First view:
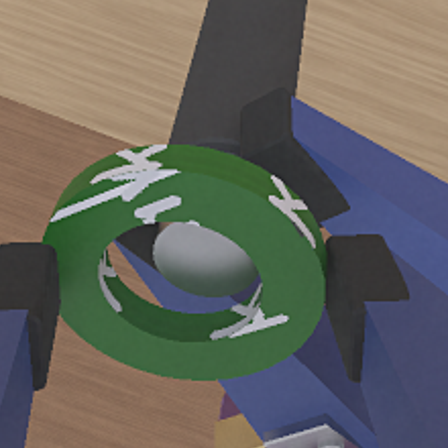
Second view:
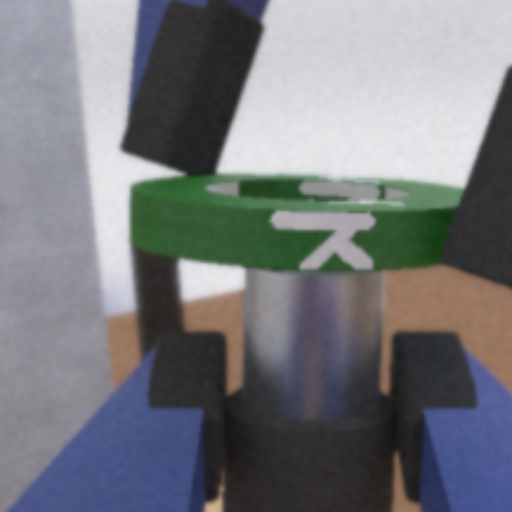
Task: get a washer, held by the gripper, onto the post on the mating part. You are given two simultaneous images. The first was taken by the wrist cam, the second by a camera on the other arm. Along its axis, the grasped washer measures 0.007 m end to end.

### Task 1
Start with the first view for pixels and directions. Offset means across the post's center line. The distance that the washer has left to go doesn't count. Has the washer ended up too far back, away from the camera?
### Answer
No
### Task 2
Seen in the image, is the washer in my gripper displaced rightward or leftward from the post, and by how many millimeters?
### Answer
Leftward, 3.3 mm
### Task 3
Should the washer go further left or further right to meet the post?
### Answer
right
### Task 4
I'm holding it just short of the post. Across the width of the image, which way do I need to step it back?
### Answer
To the right.
